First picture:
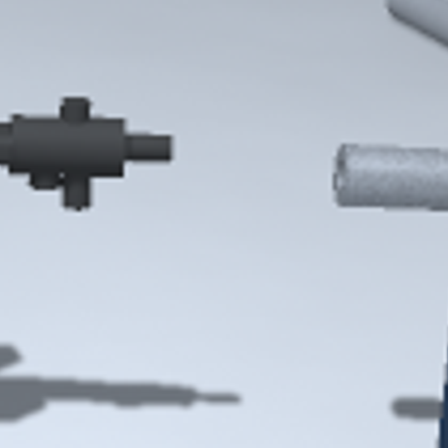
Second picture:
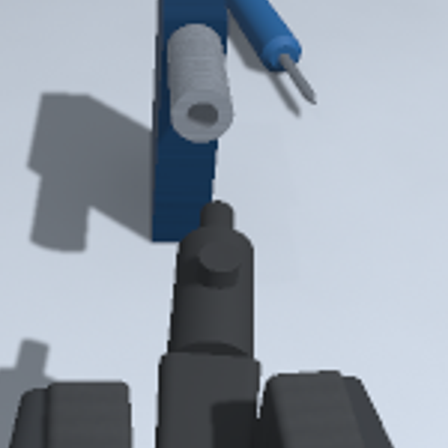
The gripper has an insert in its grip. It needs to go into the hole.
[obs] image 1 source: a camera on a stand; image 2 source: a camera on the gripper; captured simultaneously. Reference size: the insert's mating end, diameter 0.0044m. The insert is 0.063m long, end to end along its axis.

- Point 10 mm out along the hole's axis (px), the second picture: (206, 152)
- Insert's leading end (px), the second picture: (217, 212)
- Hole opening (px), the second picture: (202, 116)
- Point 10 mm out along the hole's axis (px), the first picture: (279, 171)
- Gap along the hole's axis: 27.6 mm
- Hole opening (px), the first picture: (340, 174)
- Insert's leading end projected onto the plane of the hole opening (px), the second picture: (204, 100)
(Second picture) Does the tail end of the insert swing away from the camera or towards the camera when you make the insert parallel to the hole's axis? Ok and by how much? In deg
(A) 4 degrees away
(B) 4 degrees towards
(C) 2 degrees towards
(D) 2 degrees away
C
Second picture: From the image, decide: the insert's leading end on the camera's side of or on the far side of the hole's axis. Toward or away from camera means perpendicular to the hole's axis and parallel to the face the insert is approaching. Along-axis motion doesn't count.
Camera's side
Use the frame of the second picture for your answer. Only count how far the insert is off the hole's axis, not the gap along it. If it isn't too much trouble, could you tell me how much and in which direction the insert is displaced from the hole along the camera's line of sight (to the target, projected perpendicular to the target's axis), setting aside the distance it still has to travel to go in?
2.9 mm toward the camera
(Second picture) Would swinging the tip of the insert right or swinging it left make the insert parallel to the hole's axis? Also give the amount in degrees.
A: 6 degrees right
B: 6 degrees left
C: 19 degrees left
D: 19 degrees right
B
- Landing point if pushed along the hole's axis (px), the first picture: (342, 157)
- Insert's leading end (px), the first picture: (171, 148)
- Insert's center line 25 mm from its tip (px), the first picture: (12, 144)
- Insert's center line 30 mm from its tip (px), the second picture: (207, 404)
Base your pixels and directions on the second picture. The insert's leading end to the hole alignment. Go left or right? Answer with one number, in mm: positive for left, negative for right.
0.5
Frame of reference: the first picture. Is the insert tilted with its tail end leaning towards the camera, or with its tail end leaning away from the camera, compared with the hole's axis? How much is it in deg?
Away, 6 degrees
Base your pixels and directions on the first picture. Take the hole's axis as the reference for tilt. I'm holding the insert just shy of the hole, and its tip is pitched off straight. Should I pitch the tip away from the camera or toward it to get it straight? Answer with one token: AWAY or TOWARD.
AWAY
